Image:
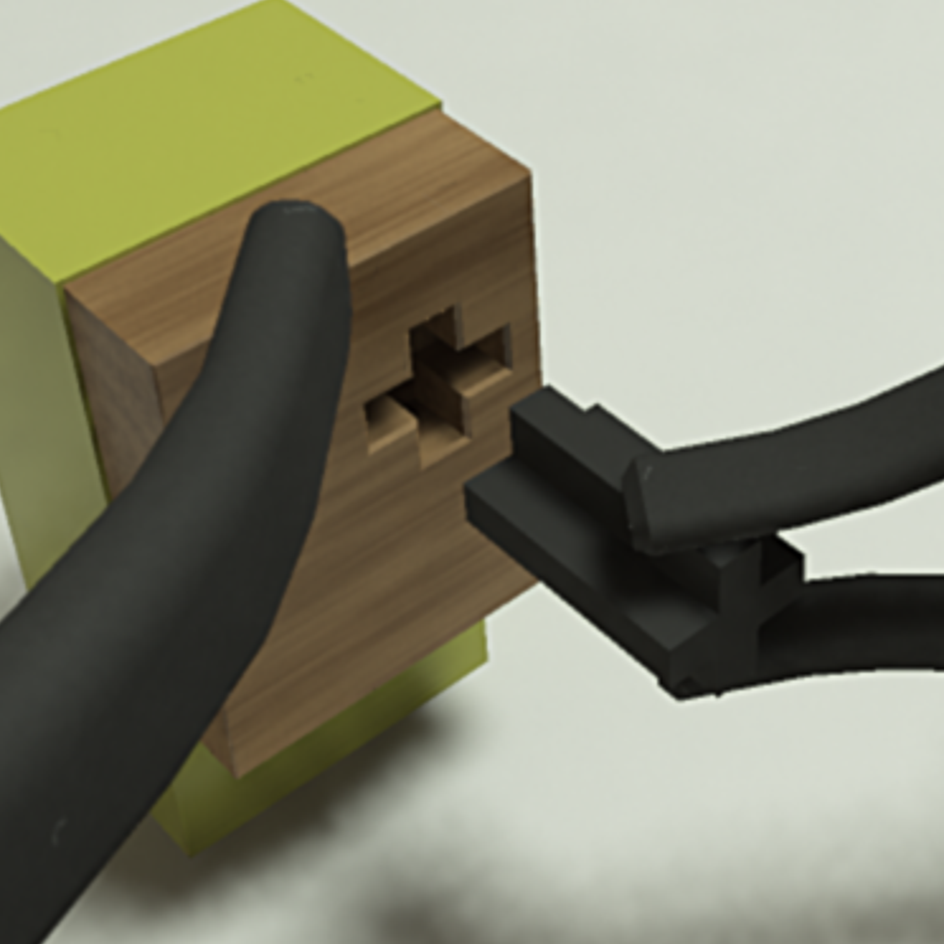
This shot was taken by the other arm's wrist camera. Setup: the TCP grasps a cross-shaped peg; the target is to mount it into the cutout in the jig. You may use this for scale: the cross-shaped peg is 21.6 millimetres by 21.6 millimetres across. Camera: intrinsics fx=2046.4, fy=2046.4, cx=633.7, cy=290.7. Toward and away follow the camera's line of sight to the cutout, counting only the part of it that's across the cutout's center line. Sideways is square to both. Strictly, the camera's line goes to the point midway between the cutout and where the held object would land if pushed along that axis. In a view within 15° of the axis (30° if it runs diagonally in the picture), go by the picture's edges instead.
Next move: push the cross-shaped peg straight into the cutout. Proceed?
Yes. It's lined up and straight, so slide it straight in.
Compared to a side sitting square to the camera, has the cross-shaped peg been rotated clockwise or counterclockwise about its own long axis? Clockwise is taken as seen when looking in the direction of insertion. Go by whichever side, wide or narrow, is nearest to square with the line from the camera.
clockwise
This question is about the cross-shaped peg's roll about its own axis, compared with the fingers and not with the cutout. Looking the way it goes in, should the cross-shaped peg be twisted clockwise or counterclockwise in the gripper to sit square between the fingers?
It should be twisted counterclockwise in the gripper.
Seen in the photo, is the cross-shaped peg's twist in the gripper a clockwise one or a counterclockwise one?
It's a clockwise twist.
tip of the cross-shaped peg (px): (532, 460)
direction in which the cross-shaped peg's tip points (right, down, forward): [-0.67, -0.45, 0.59]
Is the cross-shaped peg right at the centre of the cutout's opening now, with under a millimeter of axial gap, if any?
no
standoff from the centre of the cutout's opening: 19 mm
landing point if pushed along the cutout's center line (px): (439, 388)
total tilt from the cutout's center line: 0.1°
